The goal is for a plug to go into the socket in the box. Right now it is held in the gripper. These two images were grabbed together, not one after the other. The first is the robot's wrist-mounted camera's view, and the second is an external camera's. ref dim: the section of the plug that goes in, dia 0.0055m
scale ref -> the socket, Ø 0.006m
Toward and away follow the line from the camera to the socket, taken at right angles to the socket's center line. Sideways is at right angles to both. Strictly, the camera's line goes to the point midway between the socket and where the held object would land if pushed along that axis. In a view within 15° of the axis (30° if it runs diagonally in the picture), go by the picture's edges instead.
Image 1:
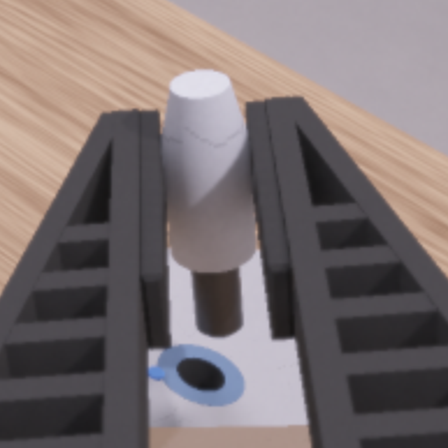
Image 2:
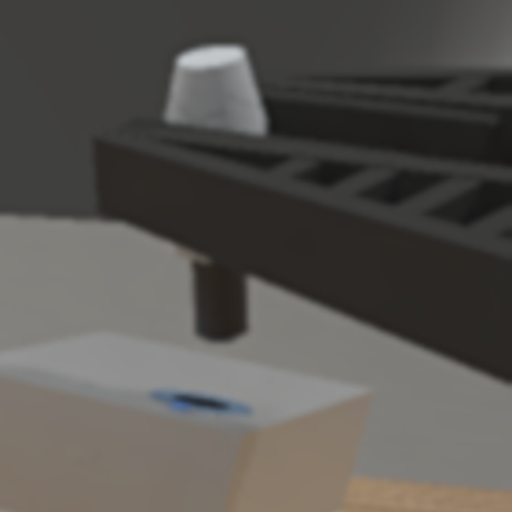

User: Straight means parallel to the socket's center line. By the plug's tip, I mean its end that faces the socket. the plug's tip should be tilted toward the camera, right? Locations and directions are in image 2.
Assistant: yes
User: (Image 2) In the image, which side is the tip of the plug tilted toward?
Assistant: Right
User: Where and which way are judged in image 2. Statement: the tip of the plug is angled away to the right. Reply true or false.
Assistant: true
